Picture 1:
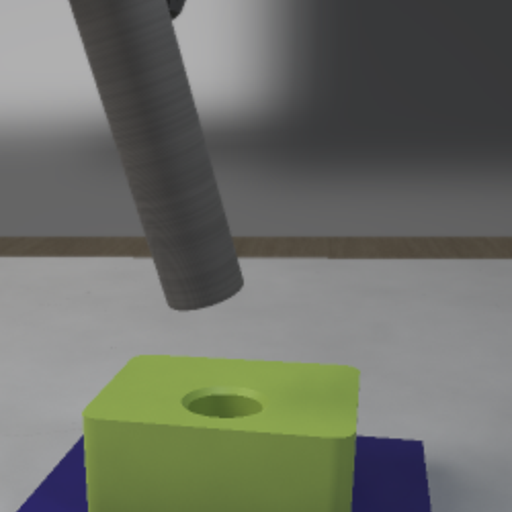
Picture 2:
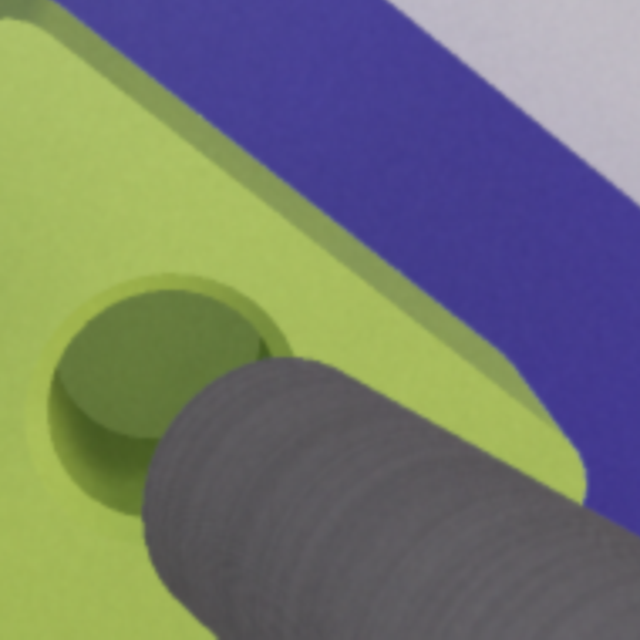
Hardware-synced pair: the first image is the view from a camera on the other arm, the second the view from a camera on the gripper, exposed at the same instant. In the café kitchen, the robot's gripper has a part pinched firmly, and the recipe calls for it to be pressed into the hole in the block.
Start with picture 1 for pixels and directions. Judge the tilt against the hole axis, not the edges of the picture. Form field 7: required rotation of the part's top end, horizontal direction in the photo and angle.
Right, 15°
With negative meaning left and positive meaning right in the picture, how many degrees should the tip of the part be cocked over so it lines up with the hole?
-15°
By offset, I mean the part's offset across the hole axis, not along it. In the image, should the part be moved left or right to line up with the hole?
Right
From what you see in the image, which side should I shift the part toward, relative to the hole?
The right
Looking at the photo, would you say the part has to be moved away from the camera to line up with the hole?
Yes
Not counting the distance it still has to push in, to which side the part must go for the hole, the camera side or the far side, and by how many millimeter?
To the far side, 5.5 mm.
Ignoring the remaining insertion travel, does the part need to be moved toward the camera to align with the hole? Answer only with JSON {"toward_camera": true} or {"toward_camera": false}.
{"toward_camera": false}
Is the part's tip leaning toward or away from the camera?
It's leaning away from the camera.
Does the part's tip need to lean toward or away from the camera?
It needs to lean toward the camera.
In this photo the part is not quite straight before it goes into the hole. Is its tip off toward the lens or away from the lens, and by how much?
Away from the lens, 9°
